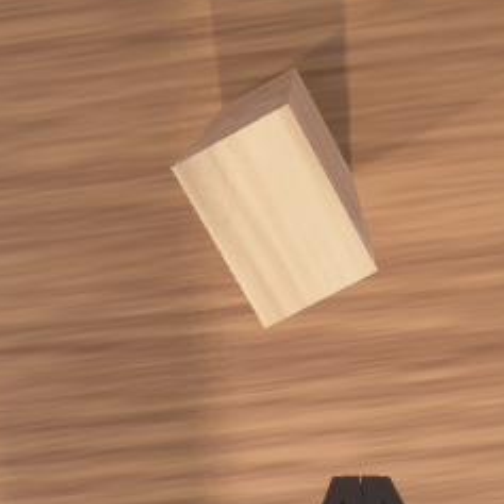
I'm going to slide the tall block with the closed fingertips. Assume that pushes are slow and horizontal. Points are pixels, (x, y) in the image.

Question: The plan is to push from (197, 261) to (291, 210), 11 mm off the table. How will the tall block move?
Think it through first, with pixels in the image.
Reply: In the image, it goes mostly right.
The center of mass is at (283, 171). Projected to the push's height, it's at (287, 145).
The push's line passes below the center of mass.
Pushing right, below the center of mass, turns it counterclockwise.
Answer: It slides, and turns counterclockwise by about 20° (seen from above).
